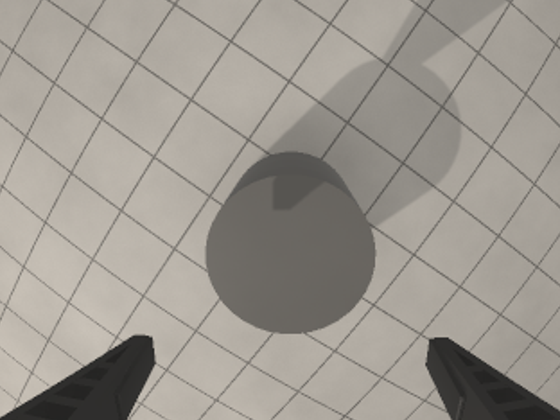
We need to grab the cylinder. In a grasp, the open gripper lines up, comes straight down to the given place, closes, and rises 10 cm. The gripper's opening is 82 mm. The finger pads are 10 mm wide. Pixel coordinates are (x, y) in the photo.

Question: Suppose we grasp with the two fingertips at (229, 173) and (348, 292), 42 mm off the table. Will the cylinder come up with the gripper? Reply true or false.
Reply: true
